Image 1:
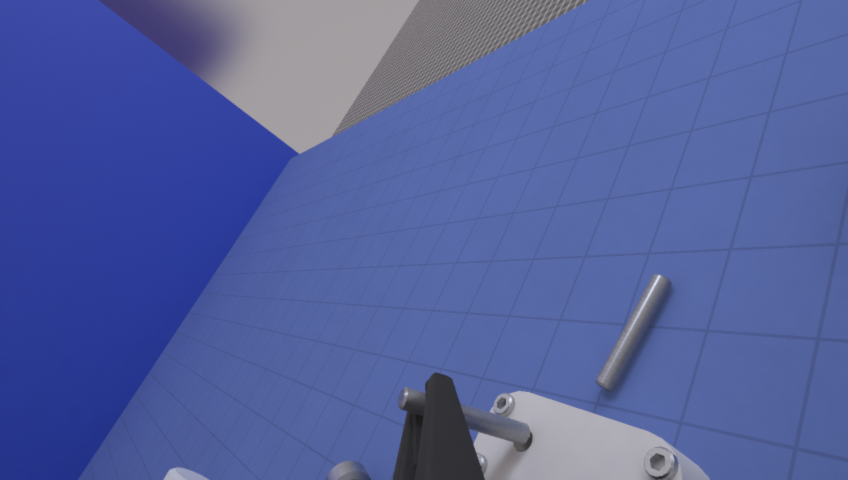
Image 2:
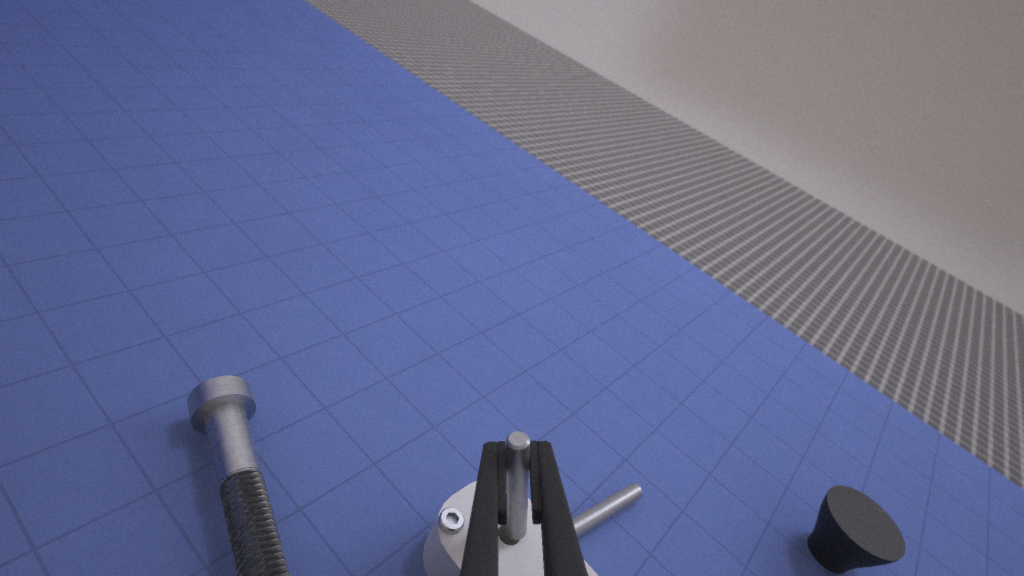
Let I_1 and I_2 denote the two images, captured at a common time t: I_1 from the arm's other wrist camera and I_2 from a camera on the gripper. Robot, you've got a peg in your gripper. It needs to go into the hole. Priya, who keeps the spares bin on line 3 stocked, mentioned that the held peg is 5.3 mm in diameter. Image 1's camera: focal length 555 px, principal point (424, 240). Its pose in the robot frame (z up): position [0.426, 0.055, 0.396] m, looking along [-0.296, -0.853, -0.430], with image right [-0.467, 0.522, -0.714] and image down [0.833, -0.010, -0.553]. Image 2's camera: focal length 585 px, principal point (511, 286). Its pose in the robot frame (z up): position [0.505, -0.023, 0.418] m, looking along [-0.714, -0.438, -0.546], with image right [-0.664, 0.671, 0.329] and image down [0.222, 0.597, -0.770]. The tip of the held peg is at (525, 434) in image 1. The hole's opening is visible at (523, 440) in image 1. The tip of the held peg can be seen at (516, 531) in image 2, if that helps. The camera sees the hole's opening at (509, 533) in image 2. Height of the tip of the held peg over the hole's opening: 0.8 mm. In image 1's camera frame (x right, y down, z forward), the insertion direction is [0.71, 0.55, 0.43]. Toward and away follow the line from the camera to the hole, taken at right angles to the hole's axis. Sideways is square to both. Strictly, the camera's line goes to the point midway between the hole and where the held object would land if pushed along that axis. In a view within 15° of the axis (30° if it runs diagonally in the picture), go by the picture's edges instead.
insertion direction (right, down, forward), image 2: [-0.33, 0.77, 0.55]
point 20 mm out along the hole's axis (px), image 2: (537, 487)
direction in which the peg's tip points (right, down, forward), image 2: [-0.01, 0.83, 0.56]
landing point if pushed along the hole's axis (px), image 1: (527, 435)
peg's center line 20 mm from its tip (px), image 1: (454, 413)
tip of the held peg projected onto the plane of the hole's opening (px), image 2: (515, 533)

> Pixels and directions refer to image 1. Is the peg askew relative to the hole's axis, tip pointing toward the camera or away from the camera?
toward

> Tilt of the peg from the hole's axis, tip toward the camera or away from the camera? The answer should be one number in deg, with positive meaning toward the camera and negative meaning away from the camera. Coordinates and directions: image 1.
13

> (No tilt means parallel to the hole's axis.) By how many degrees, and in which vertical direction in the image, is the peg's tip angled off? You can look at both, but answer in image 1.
14° up

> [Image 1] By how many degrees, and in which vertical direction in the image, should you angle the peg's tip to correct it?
14° down
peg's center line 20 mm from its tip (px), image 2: (517, 479)

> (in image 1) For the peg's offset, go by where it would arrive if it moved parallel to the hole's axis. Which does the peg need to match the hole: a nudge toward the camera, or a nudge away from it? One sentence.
It needs a nudge away from the camera.

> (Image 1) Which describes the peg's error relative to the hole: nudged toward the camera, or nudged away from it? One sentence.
It's nudged toward the camera.
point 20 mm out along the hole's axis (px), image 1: (468, 406)
